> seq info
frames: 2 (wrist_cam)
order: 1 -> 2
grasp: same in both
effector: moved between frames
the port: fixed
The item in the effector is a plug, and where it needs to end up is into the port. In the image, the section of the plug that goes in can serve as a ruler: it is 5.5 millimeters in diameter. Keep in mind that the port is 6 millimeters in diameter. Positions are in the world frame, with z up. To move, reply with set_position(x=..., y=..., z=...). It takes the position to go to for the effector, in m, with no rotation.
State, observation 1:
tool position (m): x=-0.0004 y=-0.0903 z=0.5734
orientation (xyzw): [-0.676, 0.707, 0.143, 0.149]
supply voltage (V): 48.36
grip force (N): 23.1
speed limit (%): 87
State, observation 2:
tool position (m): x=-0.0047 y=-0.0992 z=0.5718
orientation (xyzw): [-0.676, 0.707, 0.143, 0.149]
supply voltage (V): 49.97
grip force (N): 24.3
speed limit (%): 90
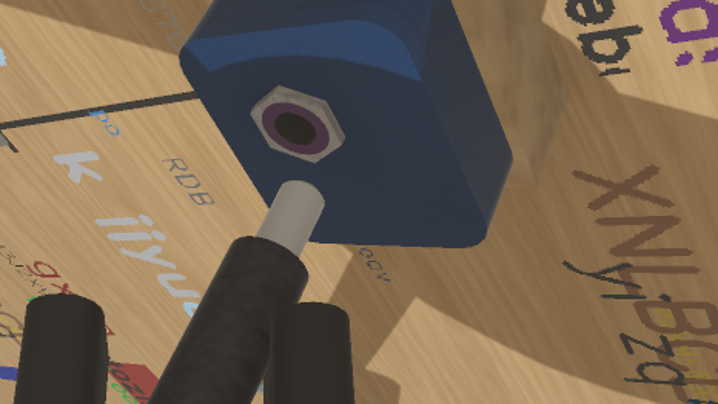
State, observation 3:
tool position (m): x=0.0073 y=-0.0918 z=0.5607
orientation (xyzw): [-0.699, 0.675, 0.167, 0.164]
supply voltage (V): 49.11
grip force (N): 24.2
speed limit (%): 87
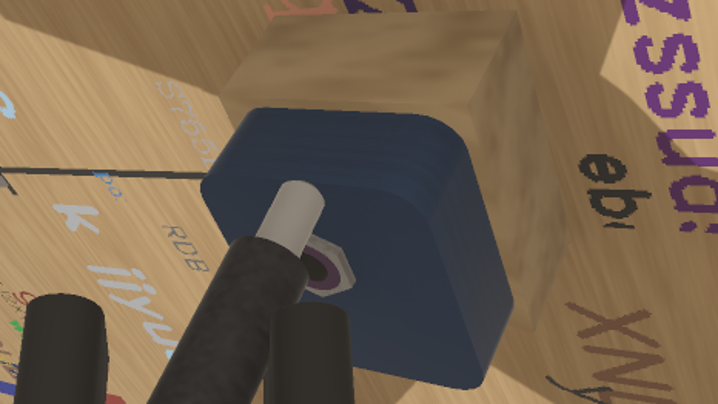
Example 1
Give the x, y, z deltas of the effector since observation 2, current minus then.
x=0.0120 y=0.0074 z=-0.0111
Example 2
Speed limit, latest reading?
87%
